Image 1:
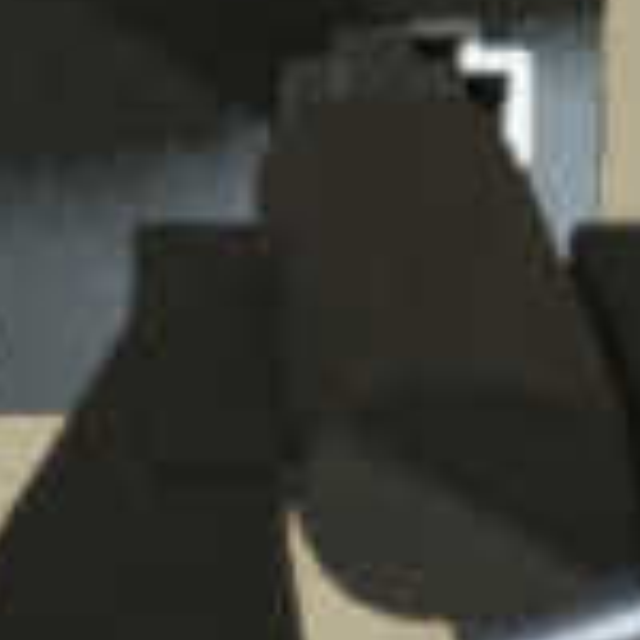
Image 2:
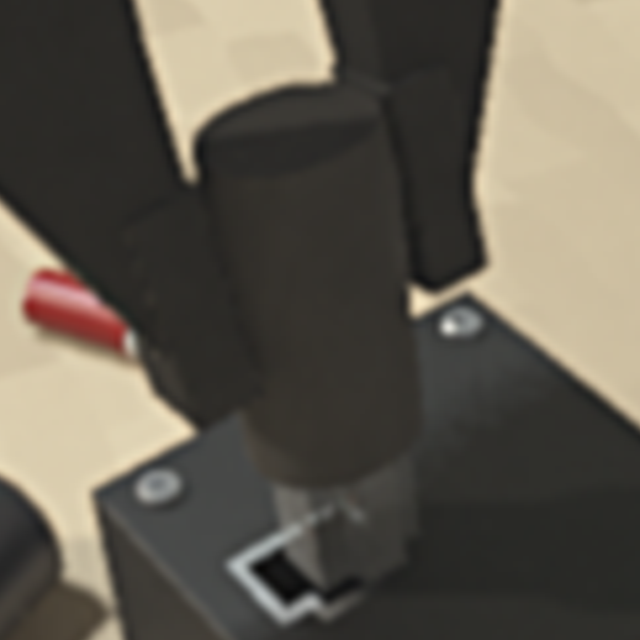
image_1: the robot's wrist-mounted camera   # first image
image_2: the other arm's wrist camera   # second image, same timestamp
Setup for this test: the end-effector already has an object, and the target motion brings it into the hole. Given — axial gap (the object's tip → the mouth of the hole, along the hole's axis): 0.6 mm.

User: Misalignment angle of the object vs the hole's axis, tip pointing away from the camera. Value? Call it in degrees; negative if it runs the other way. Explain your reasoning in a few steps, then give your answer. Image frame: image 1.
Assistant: If it were straight, the object would be seen about 18° from end-on
It's seen about 23° from end-on
Its rear end leans 23 - 18 = 5° away from the camera, so its tip points toward the camera
=> -5
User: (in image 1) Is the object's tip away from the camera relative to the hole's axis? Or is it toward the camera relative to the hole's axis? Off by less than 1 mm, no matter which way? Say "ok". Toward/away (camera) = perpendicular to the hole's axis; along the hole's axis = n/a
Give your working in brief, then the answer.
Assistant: Image 1: tip at (365, 101), hole at (420, 117)
Image 2: tip at (353, 544), hole at (314, 558)
Let g be the gap along the axis, d the offset away from image 1's camera, and s the offset to the right in image 1
s ≈ -3.4 mm
In image 1 it looks -2.0 mm out along the axis: 0.32 g + 0.95 d + 0.03 s = -2.0
In image 2 it looks 1.1 mm out along the axis: 0.65 g + 0.53 d - 0.55 s = 1.1
Solving: g = 0.6 mm, d = -2.2 mm
=> toward
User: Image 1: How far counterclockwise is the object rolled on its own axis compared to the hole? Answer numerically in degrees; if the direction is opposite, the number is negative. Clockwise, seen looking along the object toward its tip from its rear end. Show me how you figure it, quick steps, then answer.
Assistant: Across its tip, its midline runs from (281, 100) to (449, 103)
Matched to the hole, that would run from (281, 103) to (449, 100)
So it's rolled about 2° clockwise
=> -2
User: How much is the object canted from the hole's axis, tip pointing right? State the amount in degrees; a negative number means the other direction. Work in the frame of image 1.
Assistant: -1
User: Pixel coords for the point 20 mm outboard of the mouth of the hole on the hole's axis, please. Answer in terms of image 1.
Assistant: (448, 220)
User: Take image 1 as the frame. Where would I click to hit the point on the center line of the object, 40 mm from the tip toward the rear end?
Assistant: (441, 404)
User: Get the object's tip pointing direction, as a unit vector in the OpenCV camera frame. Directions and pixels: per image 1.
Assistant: [0.04, -0.28, 0.96]
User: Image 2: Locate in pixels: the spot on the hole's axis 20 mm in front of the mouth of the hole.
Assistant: (305, 416)
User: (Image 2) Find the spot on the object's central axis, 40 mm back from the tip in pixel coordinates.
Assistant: (300, 216)
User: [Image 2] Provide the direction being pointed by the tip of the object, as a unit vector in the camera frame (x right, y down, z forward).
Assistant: [0.12, 0.65, 0.75]
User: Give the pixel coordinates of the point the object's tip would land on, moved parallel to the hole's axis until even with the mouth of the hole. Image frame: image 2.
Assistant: (353, 548)
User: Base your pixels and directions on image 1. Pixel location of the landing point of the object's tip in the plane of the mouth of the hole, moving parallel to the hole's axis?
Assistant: (365, 99)
